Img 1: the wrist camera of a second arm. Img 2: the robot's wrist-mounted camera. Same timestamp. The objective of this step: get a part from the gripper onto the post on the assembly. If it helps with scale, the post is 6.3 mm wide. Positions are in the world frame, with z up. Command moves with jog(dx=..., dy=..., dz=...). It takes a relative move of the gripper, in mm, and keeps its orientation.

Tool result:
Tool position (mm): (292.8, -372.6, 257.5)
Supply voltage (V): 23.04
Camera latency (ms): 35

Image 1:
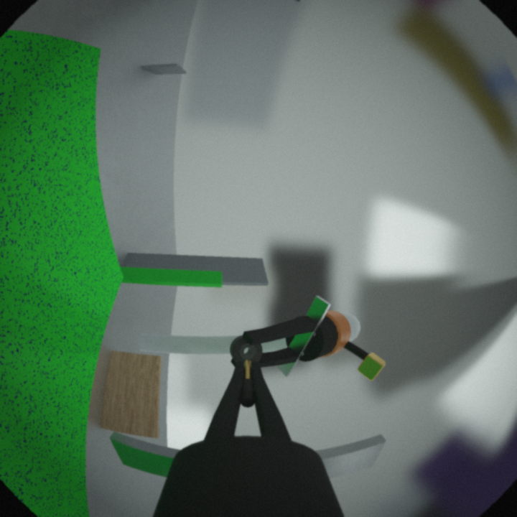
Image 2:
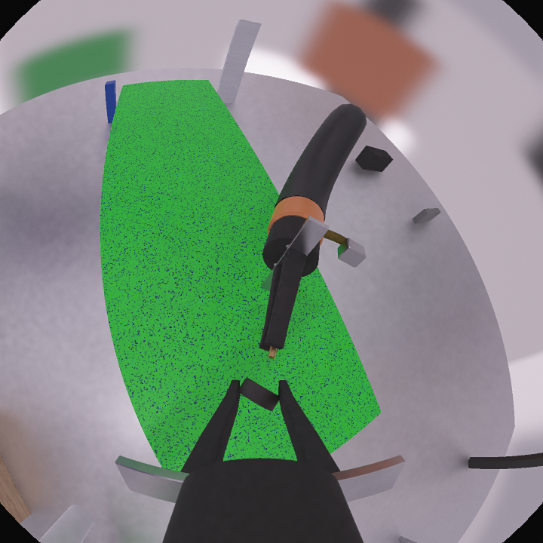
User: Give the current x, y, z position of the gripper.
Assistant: (292.8, -372.6, 257.5)

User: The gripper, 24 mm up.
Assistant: jog(dx=0.0, dy=0.0, dz=24.0)
